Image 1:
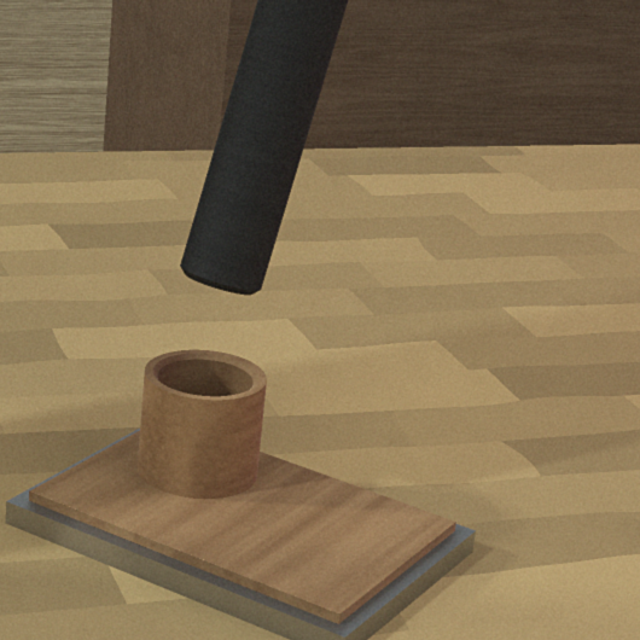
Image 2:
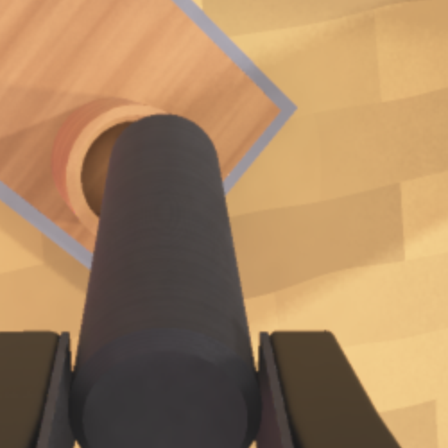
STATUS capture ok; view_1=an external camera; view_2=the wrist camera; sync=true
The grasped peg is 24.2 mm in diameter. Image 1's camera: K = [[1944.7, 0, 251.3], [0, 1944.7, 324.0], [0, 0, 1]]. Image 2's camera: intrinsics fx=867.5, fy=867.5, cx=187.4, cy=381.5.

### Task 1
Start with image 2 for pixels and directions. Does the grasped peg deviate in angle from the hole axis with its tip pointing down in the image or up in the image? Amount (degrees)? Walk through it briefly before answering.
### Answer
Tip at (164, 166)
50 mm back along its center line: (164, 257)
If it were straight, that would be at (233, 205)
The difference has a component of 51.0 px down in the image
At about 5.83 px/mm, that's 51.0 / 5.83 = 8.7 mm
Its tail end leans asin(8.7 / 50) = 10° that way, so its tip points up in the image
Final answer: 10° up

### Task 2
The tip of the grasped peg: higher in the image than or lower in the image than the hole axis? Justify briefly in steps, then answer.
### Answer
Tip at (164, 166), hole at (136, 178)
Gap along the axis ≈ 31.4 mm
Pushed straight in, it lands at (135, 150)
Its miss has a component of 28.1 px up in the image
Scale that way ≈ 4.01 px/mm
Offset = 28.1 / 4.01 = 7.0 mm
Final answer: Higher

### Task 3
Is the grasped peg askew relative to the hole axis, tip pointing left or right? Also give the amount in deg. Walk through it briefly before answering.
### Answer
Tip at (164, 166)
50 mm back along its center line: (164, 257)
If it were straight, that would be at (233, 205)
The difference has a component of 65.5 px left
At about 5.65 px/mm, that's 65.5 / 5.65 = 11.6 mm
Its tail end leans asin(11.6 / 50) = 13° that way, so its tip points right
Final answer: 13° right

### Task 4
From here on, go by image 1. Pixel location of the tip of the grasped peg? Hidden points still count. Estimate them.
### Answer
(218, 283)

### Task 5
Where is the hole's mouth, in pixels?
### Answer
(205, 374)

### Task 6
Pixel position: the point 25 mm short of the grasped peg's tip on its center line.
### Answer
(243, 200)

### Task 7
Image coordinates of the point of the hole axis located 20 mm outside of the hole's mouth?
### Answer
(211, 311)

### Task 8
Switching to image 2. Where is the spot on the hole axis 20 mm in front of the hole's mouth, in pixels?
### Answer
(154, 190)

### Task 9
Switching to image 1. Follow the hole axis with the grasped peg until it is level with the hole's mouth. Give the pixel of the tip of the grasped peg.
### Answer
(209, 384)

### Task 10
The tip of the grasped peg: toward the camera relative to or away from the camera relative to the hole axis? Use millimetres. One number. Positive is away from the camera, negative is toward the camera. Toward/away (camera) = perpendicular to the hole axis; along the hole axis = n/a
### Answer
-6.9
